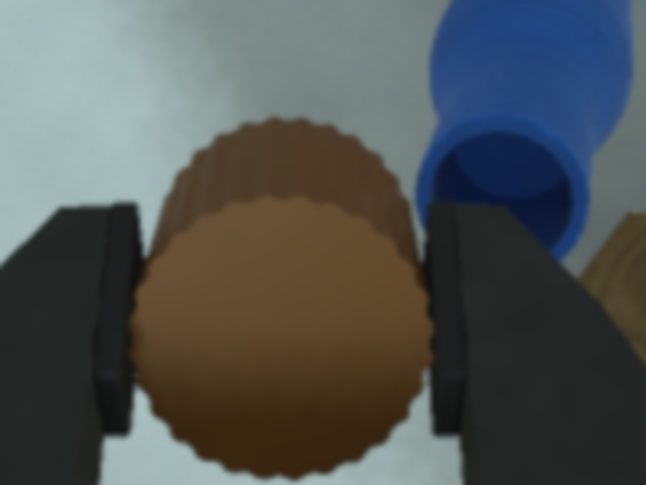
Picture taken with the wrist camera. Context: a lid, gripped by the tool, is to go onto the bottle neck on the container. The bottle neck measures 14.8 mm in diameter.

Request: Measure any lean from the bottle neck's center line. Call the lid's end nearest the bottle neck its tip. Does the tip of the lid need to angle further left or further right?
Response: Further right
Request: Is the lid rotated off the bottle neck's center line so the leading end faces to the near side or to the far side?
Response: Far side
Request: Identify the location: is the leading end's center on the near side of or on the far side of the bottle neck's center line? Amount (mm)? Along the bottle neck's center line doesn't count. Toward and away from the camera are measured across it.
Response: Far side, 6 mm
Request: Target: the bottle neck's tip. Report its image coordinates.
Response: (500, 200)
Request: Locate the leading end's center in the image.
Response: (286, 241)
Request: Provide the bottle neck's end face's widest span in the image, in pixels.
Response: 175 px
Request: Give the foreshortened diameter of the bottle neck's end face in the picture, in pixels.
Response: 163 px
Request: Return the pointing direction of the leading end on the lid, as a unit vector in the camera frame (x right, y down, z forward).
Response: [0.00, -0.20, 0.98]
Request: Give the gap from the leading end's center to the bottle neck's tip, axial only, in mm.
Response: 12 mm
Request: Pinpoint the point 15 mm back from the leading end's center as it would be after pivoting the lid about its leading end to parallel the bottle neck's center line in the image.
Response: (243, 315)
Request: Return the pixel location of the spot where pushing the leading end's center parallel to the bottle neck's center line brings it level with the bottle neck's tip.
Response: (314, 191)
